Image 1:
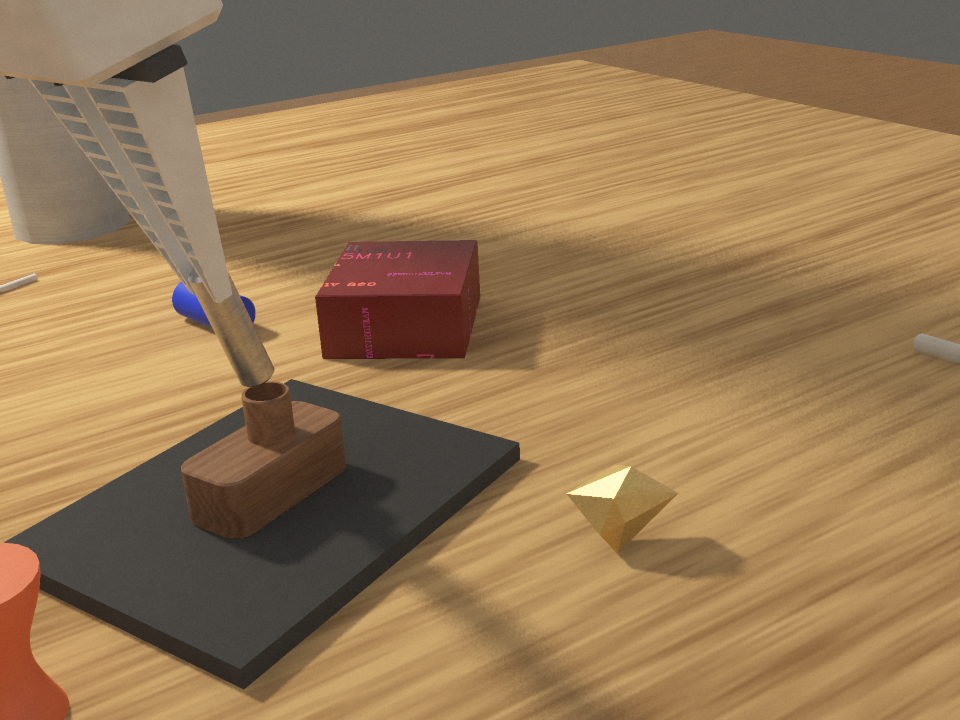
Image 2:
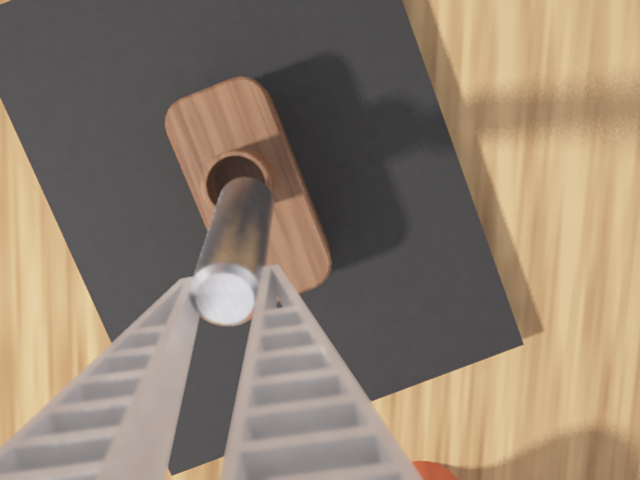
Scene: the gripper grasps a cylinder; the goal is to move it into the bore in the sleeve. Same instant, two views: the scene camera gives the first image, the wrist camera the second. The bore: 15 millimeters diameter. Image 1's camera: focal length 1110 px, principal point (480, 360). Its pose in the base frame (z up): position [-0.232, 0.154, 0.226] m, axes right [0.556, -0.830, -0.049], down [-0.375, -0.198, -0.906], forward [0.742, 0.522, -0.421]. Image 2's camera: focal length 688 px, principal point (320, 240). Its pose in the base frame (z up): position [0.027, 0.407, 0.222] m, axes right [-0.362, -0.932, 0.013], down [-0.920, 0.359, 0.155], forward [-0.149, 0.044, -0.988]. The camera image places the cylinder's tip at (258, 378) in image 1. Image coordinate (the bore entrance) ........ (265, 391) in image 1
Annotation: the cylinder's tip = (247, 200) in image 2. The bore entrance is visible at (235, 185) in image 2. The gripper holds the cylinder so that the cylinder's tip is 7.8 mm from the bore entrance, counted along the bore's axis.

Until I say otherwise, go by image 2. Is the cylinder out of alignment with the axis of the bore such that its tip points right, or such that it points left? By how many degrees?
0°

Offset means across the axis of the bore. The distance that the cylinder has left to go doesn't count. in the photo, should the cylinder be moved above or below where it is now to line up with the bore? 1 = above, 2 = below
1

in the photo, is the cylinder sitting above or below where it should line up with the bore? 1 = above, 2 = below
2

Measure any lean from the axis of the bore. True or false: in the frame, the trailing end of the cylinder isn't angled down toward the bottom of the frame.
False
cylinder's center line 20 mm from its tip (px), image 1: (236, 333)
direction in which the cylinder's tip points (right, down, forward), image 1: [0.28, 0.79, 0.54]
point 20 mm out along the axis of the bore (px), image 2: (226, 192)
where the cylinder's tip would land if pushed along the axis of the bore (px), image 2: (249, 197)
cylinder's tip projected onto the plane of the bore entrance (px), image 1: (261, 397)

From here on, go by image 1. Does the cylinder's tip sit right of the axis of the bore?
no
